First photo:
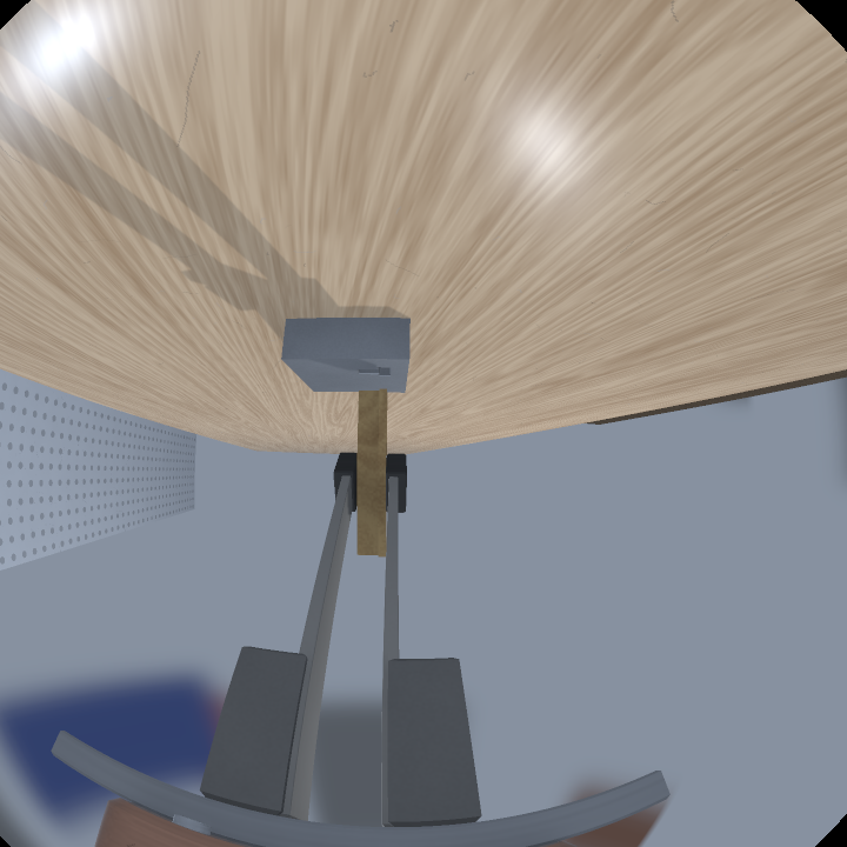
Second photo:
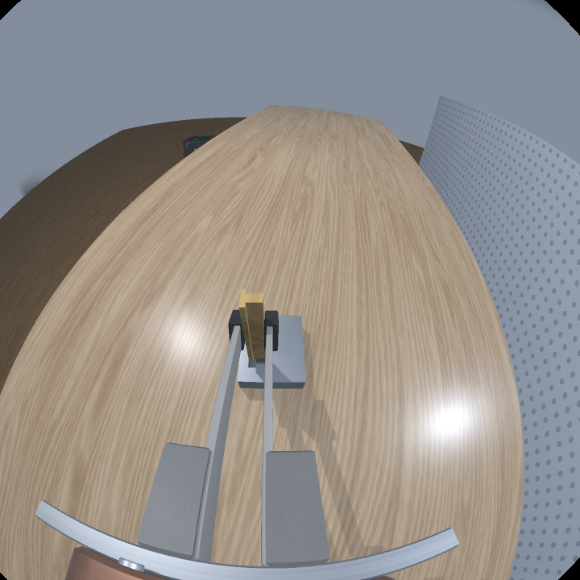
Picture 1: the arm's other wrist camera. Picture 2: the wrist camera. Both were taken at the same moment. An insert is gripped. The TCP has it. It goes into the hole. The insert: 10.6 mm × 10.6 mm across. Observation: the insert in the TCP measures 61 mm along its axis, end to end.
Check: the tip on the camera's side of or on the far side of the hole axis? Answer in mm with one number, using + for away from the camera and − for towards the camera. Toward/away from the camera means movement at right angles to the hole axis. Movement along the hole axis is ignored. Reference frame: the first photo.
0
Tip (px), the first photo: (373, 392)
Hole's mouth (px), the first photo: (374, 371)
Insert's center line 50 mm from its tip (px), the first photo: (371, 524)
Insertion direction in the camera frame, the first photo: [0.01, -0.99, 0.10]
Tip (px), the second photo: (257, 354)
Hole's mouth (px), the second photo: (257, 359)
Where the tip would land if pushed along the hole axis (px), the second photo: (258, 359)
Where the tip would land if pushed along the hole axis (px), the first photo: (374, 371)
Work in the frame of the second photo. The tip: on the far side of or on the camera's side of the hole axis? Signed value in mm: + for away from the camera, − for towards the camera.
0
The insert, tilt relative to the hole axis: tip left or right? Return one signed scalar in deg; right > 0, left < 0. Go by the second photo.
0
